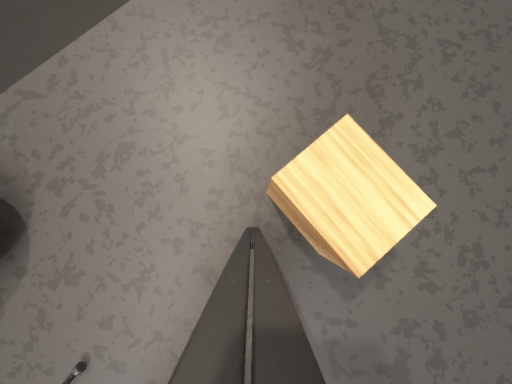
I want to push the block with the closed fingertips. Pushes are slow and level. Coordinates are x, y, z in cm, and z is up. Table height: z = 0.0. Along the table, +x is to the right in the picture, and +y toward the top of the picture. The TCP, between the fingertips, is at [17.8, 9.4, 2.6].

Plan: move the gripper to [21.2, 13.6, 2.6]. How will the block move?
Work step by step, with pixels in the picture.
The push goes from [253, 230] to [302, 169].
In the picture, it goes mostly up.
The center of mass is at [330, 197].
The push's line passes left of the center of mass.
Pushing up, left of the center of mass, turns it clockwise.
Answer: It slides, and turns clockwise by about 25° (seen from above).
